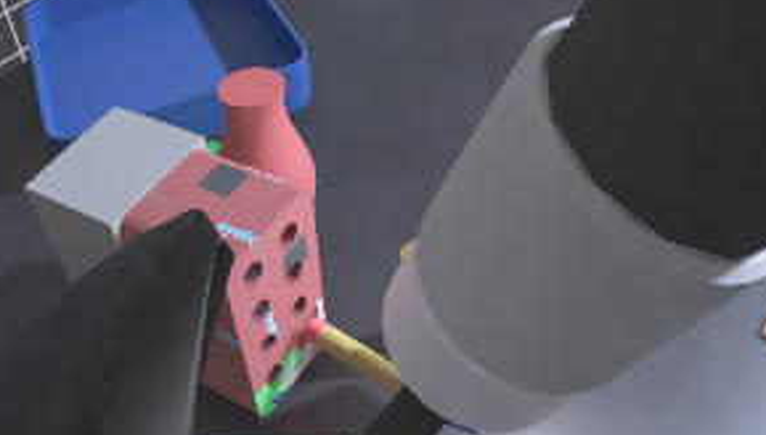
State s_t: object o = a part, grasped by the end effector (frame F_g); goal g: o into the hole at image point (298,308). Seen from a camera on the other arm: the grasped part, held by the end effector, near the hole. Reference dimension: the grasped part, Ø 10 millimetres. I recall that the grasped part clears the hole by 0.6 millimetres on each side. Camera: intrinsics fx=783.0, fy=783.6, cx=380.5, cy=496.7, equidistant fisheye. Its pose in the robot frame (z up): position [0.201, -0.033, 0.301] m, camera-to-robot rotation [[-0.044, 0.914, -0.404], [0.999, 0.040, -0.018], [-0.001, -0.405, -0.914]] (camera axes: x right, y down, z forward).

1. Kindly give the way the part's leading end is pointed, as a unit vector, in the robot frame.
[-0.56, -0.83, 0.01]

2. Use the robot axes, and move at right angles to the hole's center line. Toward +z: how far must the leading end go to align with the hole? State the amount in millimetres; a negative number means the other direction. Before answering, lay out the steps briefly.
Move toward the bottom of the picture ≈ -4.9 mm, along [0.76, -0.42, -0.50]
Move further from the camera ≈ -7.8 mm, along [-0.44, 0.24, -0.87]
z: -4.9 × -0.5 + -7.8 × -0.87 = 9.2 mm
Answer: 9.2

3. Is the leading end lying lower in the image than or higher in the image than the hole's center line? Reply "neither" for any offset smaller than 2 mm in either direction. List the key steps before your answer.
Leading end at [308, 326], hole at [298, 308]
Gap along the axis ≈ 4.3 mm
Pushed straight in, it lands at [300, 322]
Its miss has a component of 11.8 px toward the bottom of the picture
Scale that way ≈ 2.43 px/mm
Offset = 11.8 / 2.43 = 4.9 mm
Answer: lower

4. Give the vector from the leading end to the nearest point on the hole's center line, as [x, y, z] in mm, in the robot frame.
[-0.3, 0.2, 9.2]

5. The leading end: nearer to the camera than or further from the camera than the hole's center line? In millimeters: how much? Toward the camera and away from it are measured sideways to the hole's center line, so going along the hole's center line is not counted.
Unclear from this view: somewhere between 4.0 mm further and 16.0 mm further. A closer look or another angle would help.

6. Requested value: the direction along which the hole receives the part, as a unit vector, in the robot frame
[-0.48, -0.87, 0.00]

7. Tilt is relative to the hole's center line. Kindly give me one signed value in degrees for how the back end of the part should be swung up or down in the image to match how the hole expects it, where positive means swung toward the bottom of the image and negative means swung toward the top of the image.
-5°

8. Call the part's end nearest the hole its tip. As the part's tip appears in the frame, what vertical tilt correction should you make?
Tip tilted down
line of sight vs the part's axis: 66°
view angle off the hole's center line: 66°
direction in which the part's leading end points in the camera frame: [-0.81, -0.55, 0.23]
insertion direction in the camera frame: [-0.85, -0.48, 0.21]
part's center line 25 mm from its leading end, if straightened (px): [359, 351]
